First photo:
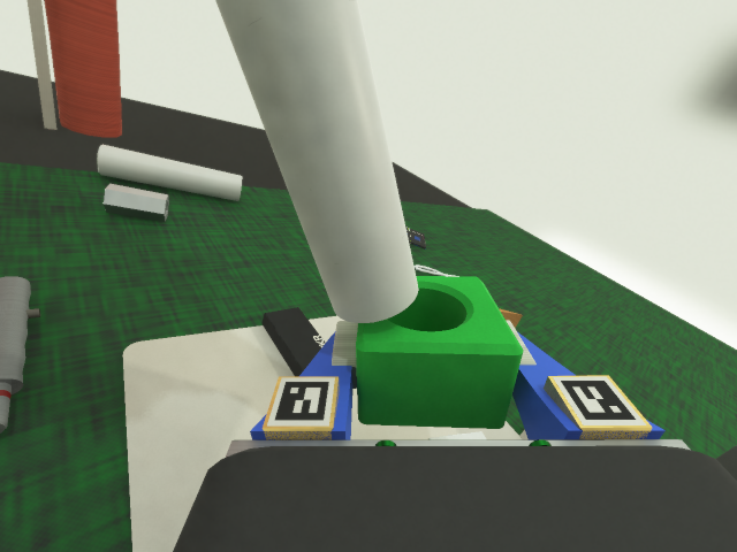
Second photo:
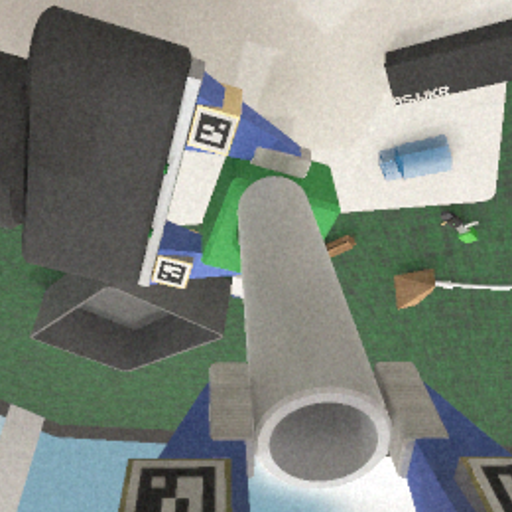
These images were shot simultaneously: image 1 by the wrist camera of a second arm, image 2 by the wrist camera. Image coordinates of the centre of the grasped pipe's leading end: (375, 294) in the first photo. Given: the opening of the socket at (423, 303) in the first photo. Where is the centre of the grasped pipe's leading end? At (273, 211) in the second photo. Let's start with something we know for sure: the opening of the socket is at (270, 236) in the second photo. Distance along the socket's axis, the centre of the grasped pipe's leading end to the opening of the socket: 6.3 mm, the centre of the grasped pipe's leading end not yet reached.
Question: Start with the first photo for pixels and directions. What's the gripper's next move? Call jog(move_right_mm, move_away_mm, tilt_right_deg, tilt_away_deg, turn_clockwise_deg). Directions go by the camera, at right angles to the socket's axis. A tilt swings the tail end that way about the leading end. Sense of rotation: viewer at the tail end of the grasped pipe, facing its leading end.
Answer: jog(16.3, 7.0, 14, 5, 0)
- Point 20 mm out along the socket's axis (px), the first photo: (428, 249)
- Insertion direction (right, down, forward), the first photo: [0.01, 0.90, 0.44]
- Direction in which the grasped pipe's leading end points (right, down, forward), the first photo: [0.25, 0.84, 0.48]
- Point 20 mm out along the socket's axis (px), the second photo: (273, 267)
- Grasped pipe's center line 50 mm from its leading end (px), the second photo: (286, 271)
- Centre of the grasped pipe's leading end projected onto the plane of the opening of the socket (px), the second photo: (272, 201)
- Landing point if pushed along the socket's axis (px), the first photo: (375, 311)
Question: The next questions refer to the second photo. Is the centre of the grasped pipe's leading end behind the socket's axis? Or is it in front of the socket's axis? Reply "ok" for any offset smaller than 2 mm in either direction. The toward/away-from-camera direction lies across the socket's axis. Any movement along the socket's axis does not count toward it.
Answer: In front
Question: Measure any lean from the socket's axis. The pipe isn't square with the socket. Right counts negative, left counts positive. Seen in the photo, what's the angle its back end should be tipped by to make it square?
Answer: 2°
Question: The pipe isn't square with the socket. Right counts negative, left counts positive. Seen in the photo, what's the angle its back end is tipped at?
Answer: -2°
